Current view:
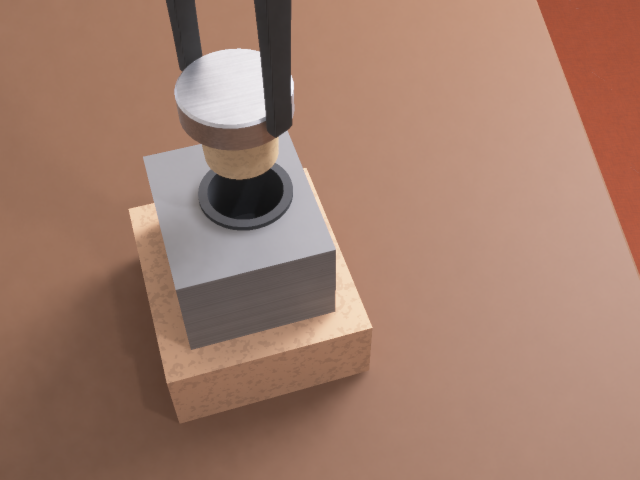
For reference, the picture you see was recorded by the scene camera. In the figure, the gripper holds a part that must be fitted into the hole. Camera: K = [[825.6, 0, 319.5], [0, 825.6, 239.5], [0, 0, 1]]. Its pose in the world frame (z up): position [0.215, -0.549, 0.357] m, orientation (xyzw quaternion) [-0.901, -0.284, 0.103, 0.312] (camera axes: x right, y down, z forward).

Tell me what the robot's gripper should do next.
It's lined up and straight, so guide it straight in.
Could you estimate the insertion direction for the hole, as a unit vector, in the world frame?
[0.00, 0.00, -1.00]
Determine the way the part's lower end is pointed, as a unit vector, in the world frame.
[0.00, 0.00, -1.00]
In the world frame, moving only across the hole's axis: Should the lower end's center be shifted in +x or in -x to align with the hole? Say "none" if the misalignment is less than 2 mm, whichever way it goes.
none
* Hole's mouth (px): (245, 190)
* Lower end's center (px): (241, 152)
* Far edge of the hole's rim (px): (242, 162)
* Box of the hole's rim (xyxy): [207, 162, 283, 219]
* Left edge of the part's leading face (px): (204, 156)
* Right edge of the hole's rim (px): (283, 186)
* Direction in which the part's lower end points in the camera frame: [0.01, 0.62, 0.78]
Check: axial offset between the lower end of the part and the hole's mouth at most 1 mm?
No
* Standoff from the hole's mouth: 22.4 mm
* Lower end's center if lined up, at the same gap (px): (241, 152)
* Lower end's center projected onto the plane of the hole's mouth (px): (246, 189)
